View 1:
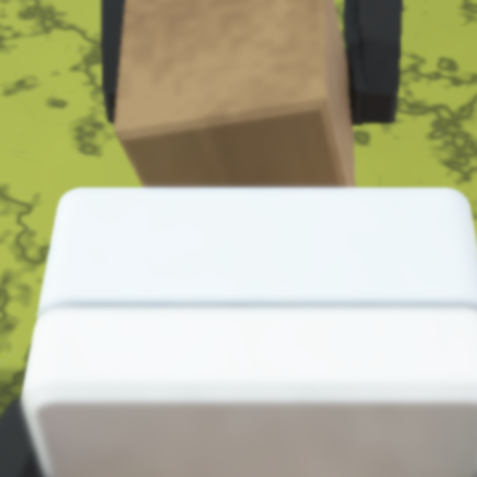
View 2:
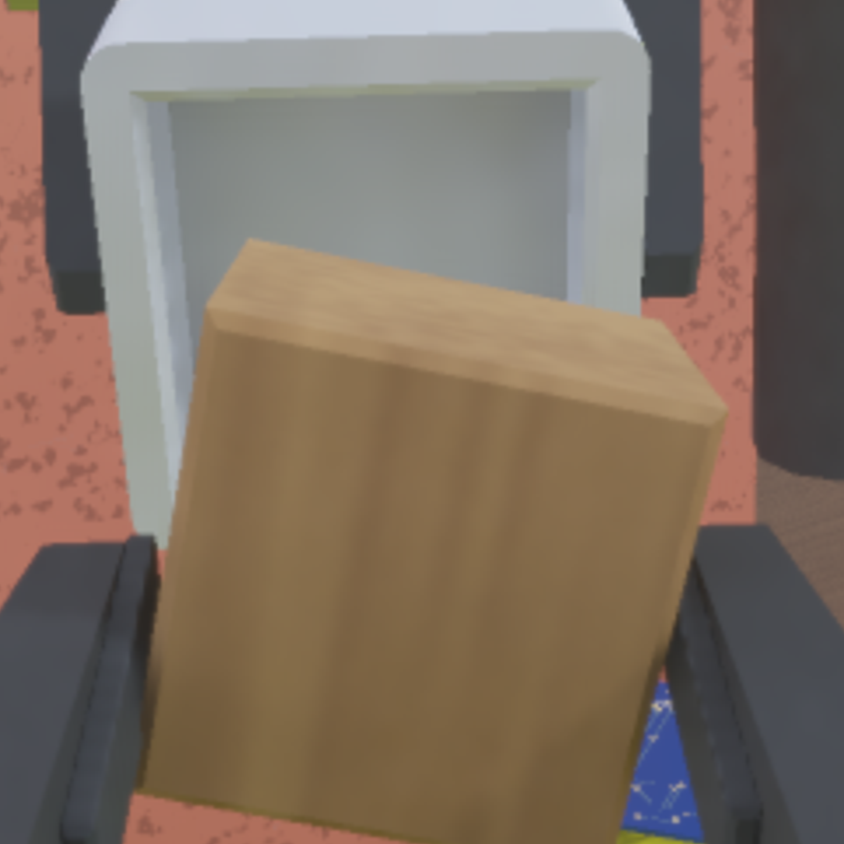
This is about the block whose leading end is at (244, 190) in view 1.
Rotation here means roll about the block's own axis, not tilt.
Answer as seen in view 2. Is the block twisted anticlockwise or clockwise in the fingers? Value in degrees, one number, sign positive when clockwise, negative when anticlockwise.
13
